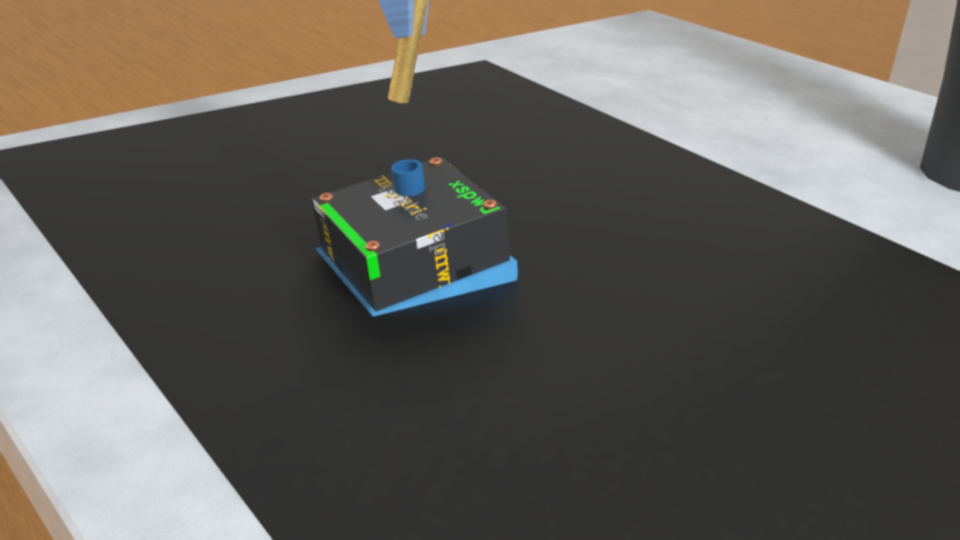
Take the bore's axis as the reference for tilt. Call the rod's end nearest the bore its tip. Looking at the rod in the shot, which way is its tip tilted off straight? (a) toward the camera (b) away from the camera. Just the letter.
a
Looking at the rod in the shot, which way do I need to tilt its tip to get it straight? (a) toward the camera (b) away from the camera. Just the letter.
b
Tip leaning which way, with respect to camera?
Toward the camera.
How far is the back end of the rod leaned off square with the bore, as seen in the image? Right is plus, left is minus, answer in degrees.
18°
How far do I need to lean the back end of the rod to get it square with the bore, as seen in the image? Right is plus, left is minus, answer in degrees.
-18°
